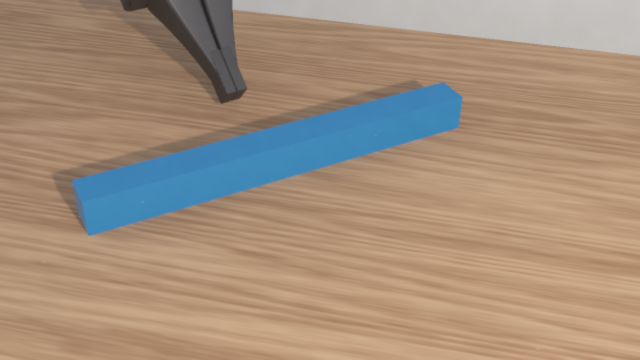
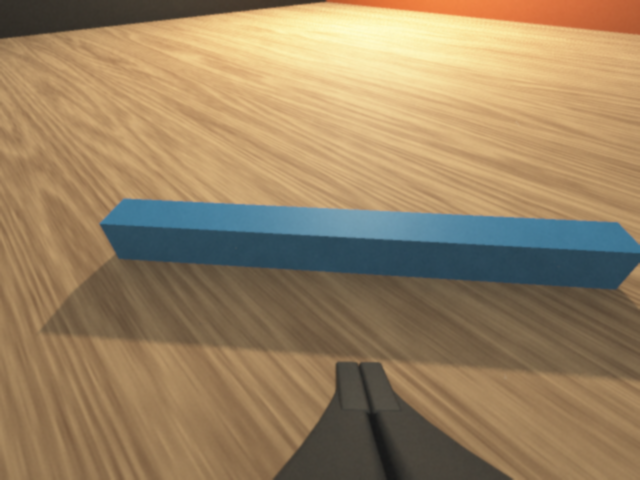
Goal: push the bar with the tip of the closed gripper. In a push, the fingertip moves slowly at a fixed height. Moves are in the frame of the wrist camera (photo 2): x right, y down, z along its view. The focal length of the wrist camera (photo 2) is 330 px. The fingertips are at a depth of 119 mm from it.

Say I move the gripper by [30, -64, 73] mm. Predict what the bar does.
It slides, and turns counterclockwise by about 15° (seen from above).

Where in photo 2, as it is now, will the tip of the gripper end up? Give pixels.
[394, 222]

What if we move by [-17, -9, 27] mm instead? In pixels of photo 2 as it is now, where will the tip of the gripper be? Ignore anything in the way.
[312, 341]

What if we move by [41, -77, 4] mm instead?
[467, 178]

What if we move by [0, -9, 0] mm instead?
[358, 363]
